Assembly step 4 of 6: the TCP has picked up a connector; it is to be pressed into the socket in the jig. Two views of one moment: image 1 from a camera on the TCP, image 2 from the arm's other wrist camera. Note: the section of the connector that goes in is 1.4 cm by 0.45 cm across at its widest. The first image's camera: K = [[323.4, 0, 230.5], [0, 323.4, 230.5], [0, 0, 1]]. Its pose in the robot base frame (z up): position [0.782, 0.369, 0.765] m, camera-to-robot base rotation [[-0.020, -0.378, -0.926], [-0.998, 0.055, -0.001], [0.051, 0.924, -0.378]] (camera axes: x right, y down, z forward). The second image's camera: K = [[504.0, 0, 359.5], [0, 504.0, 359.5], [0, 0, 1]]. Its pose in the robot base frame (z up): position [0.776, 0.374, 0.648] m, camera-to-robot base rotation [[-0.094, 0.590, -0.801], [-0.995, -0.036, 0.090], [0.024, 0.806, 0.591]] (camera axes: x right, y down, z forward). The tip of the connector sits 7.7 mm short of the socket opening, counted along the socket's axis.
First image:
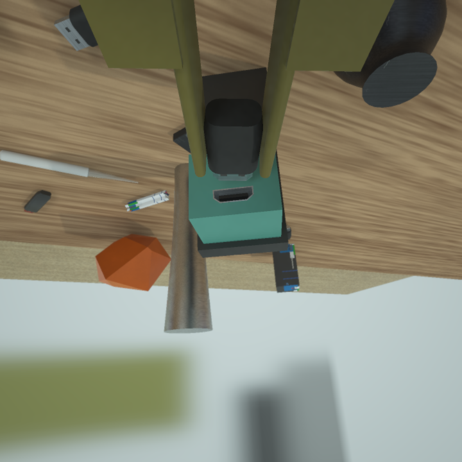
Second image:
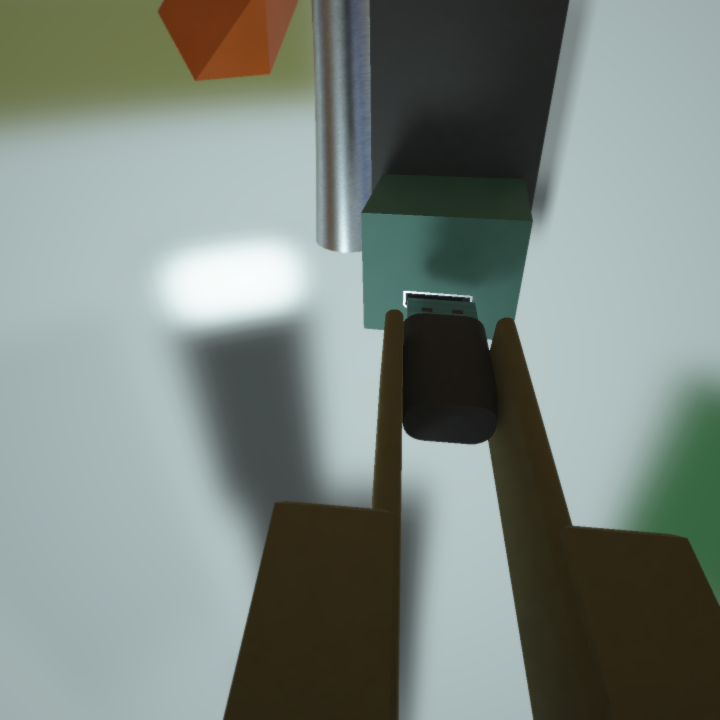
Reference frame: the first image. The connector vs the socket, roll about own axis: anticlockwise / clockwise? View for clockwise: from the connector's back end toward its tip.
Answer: Clockwise

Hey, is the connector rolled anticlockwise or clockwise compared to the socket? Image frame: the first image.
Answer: Clockwise

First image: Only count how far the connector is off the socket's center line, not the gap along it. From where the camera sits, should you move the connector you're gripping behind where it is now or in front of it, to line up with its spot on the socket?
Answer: In front

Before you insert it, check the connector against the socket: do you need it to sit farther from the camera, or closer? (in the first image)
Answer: Closer

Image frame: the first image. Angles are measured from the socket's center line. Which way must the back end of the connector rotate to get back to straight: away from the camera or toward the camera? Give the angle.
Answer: Away from the camera, 4°
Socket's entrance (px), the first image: (233, 194)
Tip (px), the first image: (232, 175)
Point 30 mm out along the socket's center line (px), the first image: (220, 146)
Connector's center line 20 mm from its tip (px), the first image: (233, 142)
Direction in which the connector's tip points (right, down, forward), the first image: [0.00, 0.33, 0.94]
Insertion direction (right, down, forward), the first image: [0.12, 0.37, 0.92]
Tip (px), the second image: (439, 308)
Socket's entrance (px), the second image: (436, 304)
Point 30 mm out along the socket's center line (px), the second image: (423, 387)
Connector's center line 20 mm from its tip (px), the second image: (445, 369)
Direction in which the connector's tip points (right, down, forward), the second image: [0.07, -0.63, 0.77]
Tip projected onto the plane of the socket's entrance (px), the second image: (442, 290)
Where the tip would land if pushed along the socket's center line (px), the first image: (235, 186)

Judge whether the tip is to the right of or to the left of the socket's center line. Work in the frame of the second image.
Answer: Right

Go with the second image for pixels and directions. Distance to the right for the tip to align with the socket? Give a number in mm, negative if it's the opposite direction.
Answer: -0.7
